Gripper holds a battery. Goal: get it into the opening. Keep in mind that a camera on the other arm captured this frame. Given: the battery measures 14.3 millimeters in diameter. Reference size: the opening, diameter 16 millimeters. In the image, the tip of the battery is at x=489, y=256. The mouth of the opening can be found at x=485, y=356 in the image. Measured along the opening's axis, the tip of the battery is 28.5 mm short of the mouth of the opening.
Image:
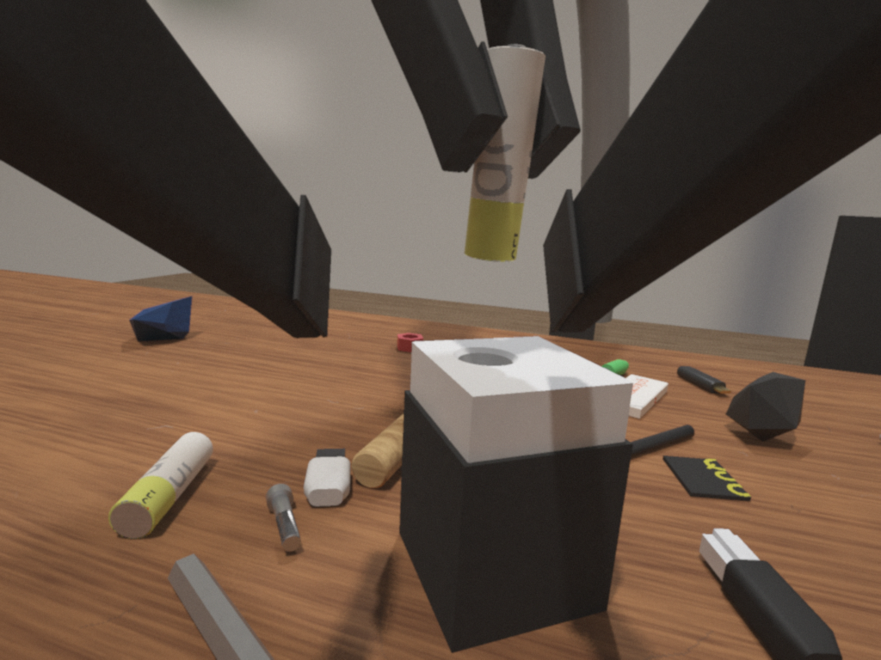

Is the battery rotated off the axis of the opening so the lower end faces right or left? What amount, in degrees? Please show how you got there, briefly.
Lower end at x=489, y=256
50 mm back along its center line: x=515, y=52
If it were straight, that would be at x=505, y=56
The difference has a component of 10.4 px right
At about 4.09 px/mm, that's 10.4 / 4.09 = 2.5 mm
Its top leans asin(2.5 / 50) = 3° that way, so its lower end points left
=> Left, 3 deg

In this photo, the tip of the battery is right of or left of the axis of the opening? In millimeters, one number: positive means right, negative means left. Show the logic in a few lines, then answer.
Lower end at x=489, y=256, opening at x=485, y=356
Gap along the axis ≈ 28.5 mm
Pushed straight in, it lands at x=482, y=356
Its miss has a component of 3.2 px left
Scale that way ≈ 3.48 px/mm
Offset = 3.2 / 3.48 = 0.9 mm
=> -0.9

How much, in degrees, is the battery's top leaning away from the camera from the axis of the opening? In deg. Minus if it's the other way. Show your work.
Lower end at x=489, y=256
50 mm back along its center line: x=515, y=52
If it were straight, that would be at x=505, y=56
The difference has a component of 5.1 px toward the camera
At about 1.24 px/mm, that's 5.1 / 1.24 = 4.1 mm
Its top leans asin(4.1 / 50) = 5° that way, so its lower end points away from the camera
=> -5
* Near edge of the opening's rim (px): x=485, y=364
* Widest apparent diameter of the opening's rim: 55 px
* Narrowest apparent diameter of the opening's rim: 15 px
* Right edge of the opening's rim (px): x=513, y=358
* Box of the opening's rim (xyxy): [458, 348, 513, 364]
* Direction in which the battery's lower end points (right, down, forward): [-0.09, 0.94, 0.32]
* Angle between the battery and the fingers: 39 deg
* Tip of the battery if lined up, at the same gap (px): x=493, y=256
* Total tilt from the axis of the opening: 6 deg
